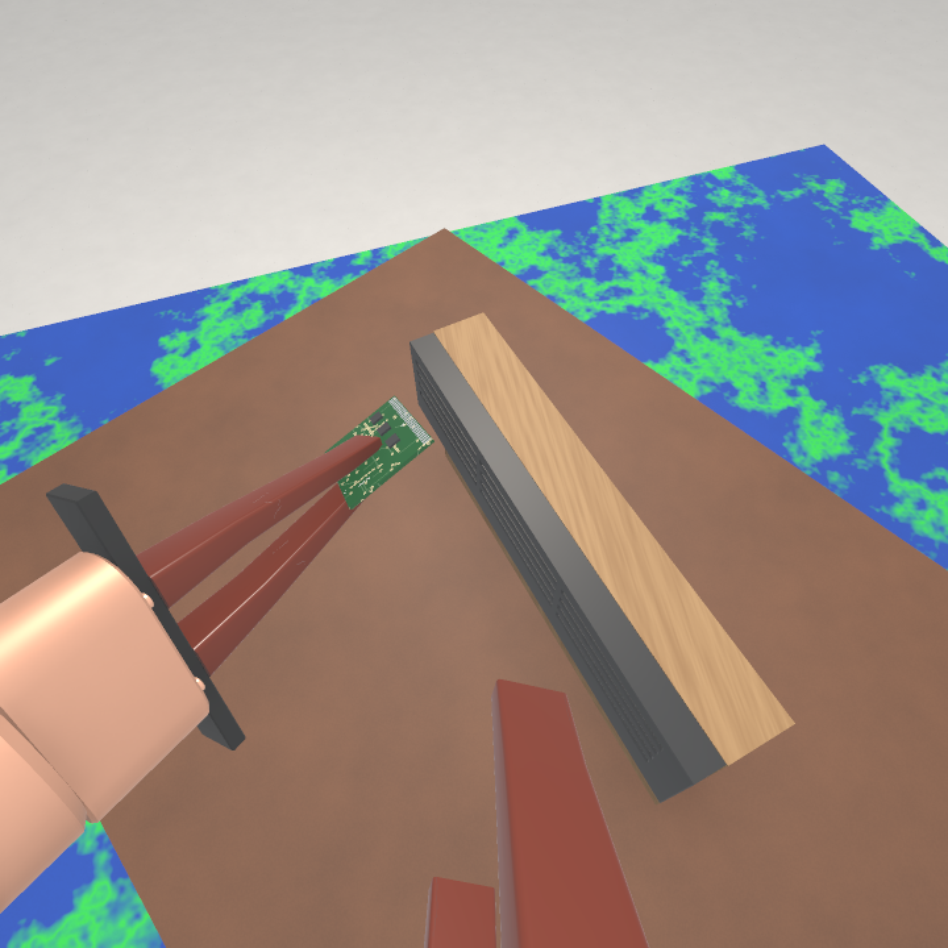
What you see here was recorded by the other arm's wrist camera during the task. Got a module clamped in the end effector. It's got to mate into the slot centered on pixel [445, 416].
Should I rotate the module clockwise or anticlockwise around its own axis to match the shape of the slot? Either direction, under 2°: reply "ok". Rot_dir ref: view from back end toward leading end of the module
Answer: Clockwise

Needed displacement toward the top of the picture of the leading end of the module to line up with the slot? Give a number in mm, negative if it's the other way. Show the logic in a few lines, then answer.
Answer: Leading end at [413, 416], slot at [445, 416]
Gap along the axis ≈ 13.0 mm
Pushed straight in, it lands at [441, 404]
Its miss has a component of 12.2 px toward the top of the picture
Scale that way ≈ 2.38 px/mm
Offset = 12.2 / 2.38 = 5.1 mm
=> -5.1

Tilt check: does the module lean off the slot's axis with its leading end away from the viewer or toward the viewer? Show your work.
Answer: If it were straight, the module would be seen about 79° from end-on
It's seen about 89° from end-on
Its back end leans 89 - 79 = 10° away from the viewer, so its leading end points toward the viewer
=> Toward
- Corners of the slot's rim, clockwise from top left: [417, 371], [475, 463], [475, 466], [417, 374]
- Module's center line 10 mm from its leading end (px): [394, 431]
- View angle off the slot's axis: 77°
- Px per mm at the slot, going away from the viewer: 0.5
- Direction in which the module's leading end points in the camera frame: [0.77, -0.64, 0.03]
